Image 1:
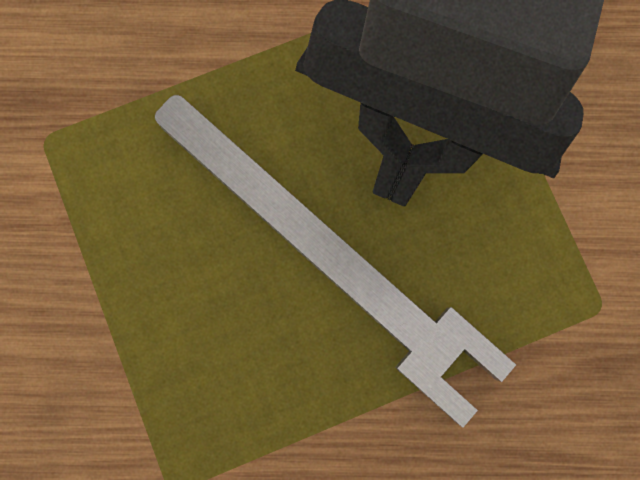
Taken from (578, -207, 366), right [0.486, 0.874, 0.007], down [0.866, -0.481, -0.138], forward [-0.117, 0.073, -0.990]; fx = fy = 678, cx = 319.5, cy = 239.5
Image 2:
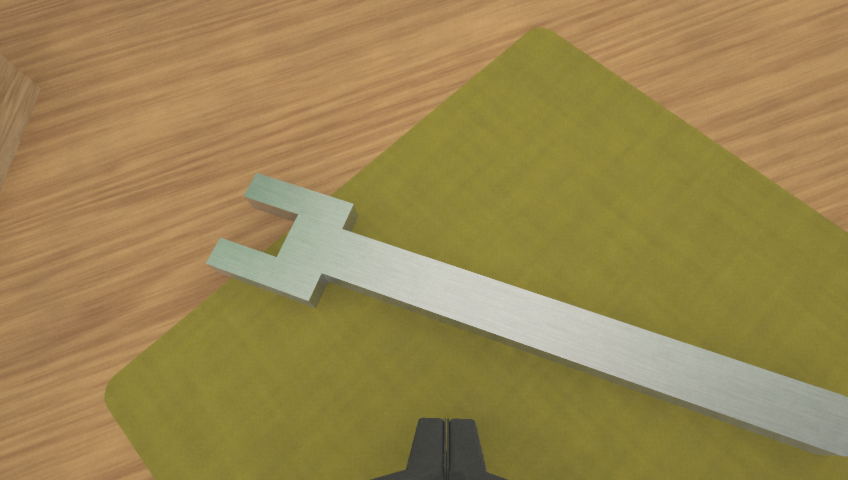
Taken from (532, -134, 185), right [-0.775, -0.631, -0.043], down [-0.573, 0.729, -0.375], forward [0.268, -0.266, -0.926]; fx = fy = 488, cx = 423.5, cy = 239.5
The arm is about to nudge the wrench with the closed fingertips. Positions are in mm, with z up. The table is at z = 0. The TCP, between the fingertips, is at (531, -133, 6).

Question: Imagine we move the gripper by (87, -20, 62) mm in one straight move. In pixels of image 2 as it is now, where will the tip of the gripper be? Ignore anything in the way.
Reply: (244, 175)

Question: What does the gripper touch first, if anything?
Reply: Nothing

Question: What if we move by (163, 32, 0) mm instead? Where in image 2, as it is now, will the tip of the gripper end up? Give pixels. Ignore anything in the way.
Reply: (86, 237)
